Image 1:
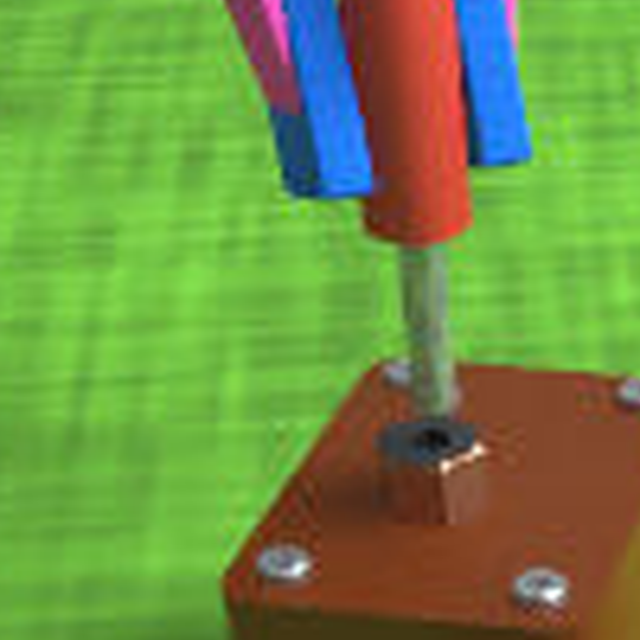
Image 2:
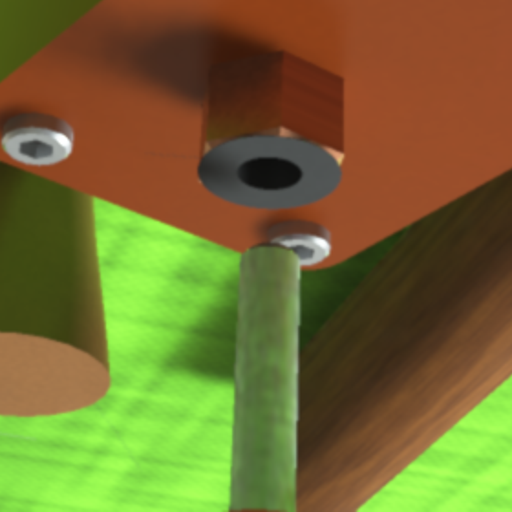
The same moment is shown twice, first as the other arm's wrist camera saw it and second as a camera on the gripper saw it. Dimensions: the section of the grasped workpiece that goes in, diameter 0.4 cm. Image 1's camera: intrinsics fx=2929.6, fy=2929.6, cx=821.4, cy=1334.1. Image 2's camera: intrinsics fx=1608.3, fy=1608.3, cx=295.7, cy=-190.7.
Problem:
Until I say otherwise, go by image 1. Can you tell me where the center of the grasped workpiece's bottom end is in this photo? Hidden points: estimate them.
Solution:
(436, 410)

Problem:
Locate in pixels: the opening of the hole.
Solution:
(428, 440)

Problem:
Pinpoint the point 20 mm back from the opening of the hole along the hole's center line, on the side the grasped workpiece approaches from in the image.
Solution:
(404, 230)

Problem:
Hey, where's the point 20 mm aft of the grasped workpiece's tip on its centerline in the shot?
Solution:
(415, 198)

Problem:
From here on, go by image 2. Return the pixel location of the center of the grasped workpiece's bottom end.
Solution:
(270, 251)

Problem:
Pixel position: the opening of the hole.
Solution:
(269, 173)

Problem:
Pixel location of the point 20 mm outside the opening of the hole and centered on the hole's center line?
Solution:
(259, 474)

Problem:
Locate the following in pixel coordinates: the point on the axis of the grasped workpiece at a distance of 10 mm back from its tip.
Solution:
(265, 400)

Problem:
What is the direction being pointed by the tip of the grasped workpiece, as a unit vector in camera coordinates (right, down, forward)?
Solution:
[0.02, -0.77, 0.64]

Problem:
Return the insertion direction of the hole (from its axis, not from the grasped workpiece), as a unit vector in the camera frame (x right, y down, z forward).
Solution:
[0.02, -0.74, 0.67]

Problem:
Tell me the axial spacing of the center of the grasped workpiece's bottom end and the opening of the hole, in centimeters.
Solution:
0.43

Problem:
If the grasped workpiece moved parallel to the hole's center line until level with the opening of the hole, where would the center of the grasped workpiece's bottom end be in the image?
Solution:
(272, 194)

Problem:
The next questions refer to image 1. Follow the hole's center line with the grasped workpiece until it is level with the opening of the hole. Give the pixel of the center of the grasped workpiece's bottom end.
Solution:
(440, 453)

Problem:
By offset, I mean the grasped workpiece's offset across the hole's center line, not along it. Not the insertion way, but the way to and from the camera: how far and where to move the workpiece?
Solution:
2.7 mm farther from the camera

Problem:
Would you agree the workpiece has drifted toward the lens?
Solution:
Yes

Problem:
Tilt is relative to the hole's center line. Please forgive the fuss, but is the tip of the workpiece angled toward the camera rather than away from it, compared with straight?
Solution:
No

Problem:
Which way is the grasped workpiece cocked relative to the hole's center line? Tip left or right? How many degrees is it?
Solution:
1° left
